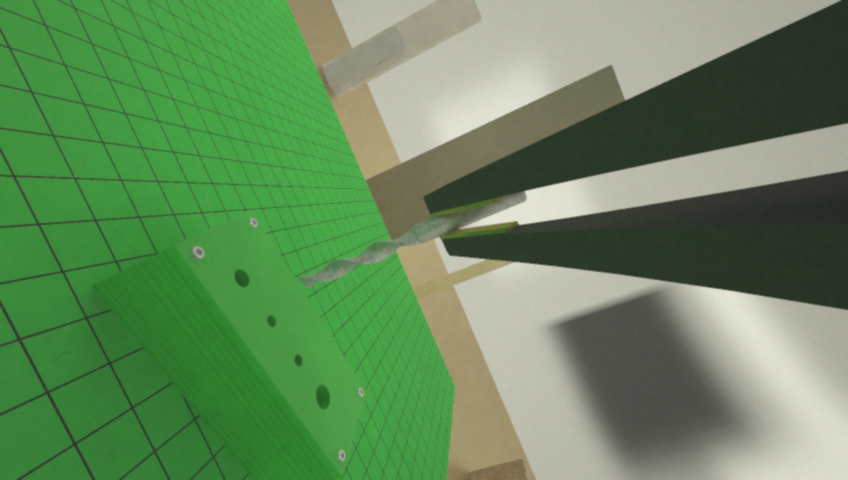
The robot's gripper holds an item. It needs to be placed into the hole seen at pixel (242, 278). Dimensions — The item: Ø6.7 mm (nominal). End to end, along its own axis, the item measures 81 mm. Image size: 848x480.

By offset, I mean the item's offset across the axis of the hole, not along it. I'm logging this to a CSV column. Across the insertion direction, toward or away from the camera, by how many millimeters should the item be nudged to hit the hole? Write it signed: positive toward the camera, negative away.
-5.5
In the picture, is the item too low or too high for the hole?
It's too low in the picture.
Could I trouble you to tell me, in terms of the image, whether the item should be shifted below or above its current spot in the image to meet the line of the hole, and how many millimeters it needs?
Above, 10.5 mm
